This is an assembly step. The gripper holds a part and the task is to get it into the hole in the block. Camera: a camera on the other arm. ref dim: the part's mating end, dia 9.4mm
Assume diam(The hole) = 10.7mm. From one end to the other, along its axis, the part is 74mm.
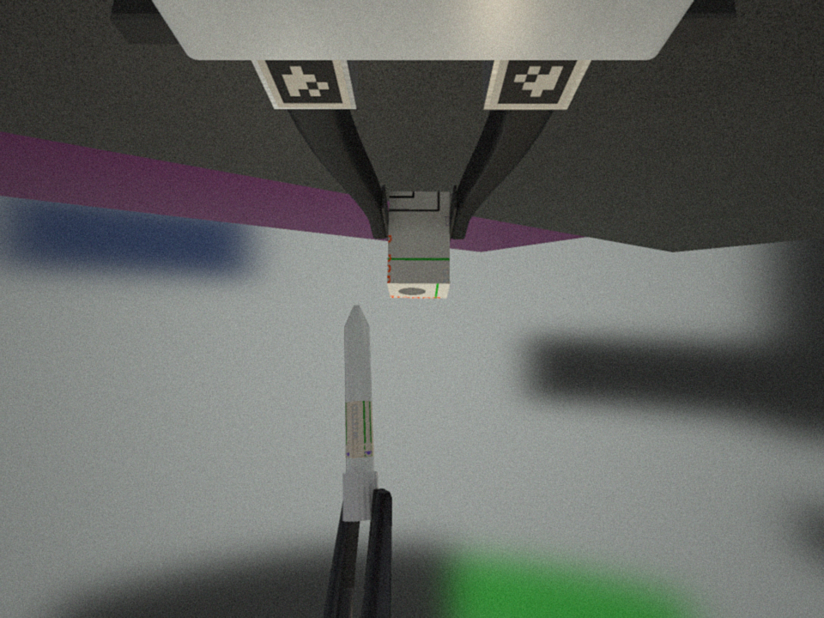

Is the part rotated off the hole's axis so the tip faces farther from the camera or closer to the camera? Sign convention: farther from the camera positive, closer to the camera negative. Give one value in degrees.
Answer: +6
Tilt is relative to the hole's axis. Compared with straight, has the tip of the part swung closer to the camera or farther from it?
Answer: farther
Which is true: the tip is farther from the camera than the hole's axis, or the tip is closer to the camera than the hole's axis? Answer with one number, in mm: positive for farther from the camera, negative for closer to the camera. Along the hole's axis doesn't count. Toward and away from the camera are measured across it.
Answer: -1.6
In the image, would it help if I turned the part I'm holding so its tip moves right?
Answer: Yes
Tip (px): x=356, y=306
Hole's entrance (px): x=412, y=291
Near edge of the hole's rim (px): x=413, y=287
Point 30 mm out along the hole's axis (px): x=411, y=369
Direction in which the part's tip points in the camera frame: [-0.06, -0.94, 0.34]
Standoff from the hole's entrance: 6.8 mm
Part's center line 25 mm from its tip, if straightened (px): x=353, y=372
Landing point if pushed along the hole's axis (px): x=357, y=288
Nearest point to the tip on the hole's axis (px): x=411, y=308
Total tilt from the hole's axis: 7°
